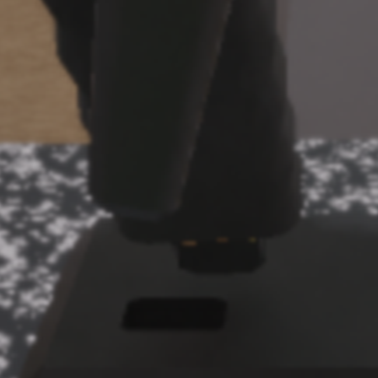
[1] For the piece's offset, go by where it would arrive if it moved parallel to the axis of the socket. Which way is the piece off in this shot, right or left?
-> It's off to the right.
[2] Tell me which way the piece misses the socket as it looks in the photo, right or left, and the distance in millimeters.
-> Right, 3.6 millimeters
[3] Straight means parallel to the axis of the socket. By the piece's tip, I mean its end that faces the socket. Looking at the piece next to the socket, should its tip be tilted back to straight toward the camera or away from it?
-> Its tip should be tilted back toward the camera.
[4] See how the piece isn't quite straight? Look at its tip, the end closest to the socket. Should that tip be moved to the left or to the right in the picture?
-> Left
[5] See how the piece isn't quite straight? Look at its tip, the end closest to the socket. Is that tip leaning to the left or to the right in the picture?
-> Right
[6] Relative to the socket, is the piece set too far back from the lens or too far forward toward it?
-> Too far back from the lens, 4.8 mm.
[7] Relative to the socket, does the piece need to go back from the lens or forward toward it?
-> Forward toward the lens, 4.8 mm.
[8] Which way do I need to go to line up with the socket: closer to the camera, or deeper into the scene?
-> Closer to the camera.
